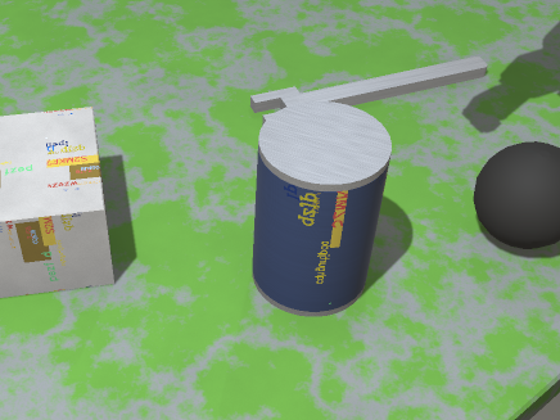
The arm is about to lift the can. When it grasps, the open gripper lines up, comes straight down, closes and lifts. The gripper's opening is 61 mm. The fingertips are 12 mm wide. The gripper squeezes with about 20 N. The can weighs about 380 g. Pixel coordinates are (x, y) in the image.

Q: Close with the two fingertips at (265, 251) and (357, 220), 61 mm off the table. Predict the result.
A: A finger hits the can on the way in.
